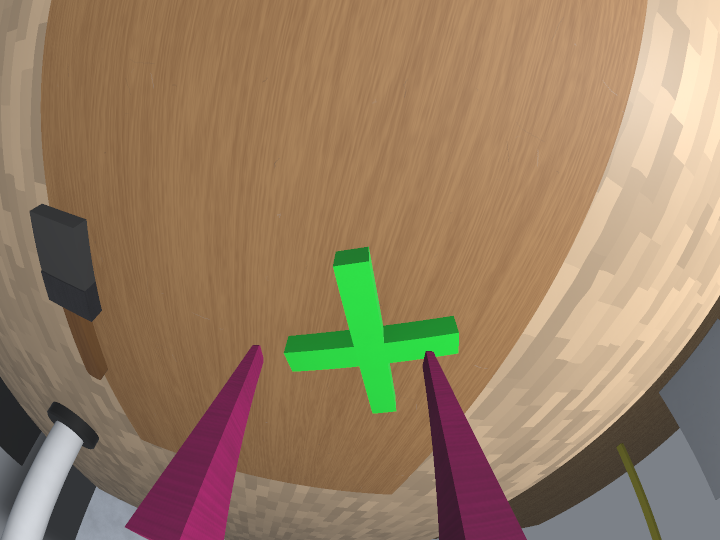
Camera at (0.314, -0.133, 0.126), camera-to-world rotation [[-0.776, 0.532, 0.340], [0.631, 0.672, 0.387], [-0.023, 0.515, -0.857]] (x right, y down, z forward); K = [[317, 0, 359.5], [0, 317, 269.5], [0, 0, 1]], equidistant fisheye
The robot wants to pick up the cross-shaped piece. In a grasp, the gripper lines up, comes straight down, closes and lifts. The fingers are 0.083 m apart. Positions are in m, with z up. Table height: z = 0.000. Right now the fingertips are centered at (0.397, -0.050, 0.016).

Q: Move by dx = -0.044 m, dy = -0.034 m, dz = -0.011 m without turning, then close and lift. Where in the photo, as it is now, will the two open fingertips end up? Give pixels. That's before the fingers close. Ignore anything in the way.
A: (274, 248) and (461, 253)

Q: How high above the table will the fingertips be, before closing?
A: 0.005 m

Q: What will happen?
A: It's held firmly, and lifts cleanly.

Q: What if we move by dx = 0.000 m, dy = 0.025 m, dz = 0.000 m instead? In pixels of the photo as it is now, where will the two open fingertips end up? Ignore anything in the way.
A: (296, 377) and (446, 380)

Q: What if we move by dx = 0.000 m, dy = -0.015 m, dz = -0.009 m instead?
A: (245, 322) and (406, 329)

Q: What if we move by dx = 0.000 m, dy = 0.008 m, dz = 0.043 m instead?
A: (253, 430) and (444, 437)

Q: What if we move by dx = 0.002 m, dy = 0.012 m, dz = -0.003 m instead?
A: (278, 361) and (432, 366)

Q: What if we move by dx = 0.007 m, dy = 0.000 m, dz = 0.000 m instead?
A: (253, 357) and (412, 363)

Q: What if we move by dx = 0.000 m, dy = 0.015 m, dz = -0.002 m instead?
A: (283, 366) and (438, 370)
